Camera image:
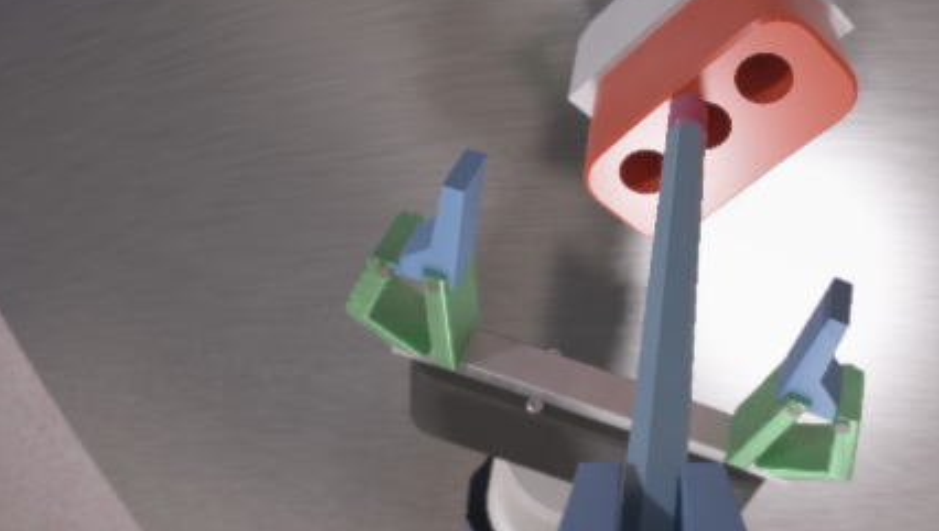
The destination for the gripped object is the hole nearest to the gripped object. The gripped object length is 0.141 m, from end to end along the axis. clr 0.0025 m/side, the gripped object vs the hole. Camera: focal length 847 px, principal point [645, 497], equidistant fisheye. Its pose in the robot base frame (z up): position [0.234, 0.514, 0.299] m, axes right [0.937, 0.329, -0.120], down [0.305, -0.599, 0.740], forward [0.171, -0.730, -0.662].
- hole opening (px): [703, 126]
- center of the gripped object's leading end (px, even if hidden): [688, 108]
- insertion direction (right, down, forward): [0.01, -0.81, 0.58]
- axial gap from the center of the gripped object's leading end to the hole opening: 0.4 mm
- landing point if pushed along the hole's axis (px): [688, 107]
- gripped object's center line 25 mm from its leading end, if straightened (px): [691, 162]

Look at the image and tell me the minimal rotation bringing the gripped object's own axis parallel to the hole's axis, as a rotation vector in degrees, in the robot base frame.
[-1, 4, 0]

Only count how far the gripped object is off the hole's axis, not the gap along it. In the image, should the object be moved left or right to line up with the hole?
Right

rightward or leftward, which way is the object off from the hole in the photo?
leftward

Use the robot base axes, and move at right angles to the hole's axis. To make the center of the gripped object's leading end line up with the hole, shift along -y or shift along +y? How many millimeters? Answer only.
3.7 mm -y

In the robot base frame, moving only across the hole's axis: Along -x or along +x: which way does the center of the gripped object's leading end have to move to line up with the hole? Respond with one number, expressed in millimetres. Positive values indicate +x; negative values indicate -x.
5.1

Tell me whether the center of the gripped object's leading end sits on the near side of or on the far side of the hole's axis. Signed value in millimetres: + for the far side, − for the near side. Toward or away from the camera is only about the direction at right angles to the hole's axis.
-5.5

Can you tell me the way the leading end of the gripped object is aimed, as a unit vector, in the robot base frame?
[-0.08, 0.09, -0.99]

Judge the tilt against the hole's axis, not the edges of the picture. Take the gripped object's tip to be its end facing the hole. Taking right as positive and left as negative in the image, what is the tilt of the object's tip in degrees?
3.9°

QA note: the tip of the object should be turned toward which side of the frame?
Left
